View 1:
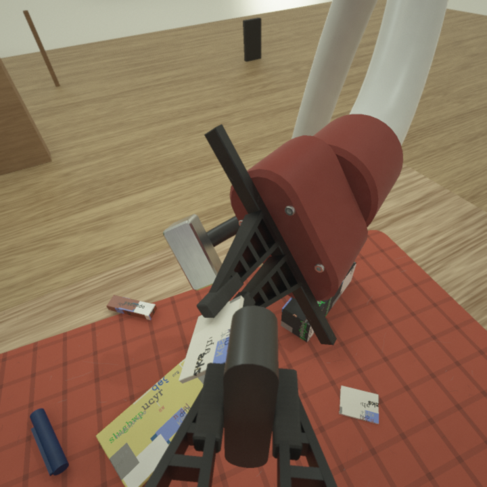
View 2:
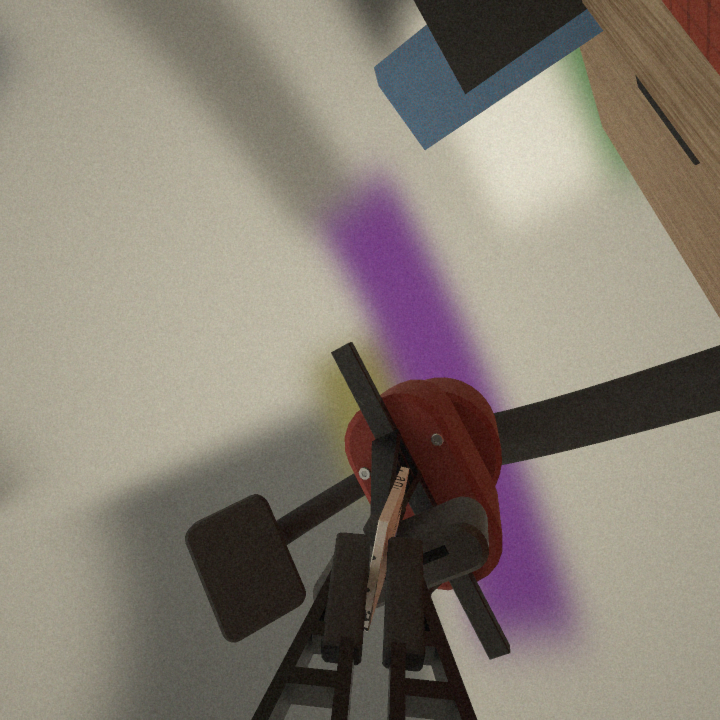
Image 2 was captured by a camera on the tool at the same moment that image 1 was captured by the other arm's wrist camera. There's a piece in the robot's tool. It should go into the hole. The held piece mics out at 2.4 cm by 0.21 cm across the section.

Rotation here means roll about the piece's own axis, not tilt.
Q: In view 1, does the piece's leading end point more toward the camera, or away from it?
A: toward
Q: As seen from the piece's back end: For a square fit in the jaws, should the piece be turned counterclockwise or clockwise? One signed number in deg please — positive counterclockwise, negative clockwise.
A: 7
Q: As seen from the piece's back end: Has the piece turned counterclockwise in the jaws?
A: no
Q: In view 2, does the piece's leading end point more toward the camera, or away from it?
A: away
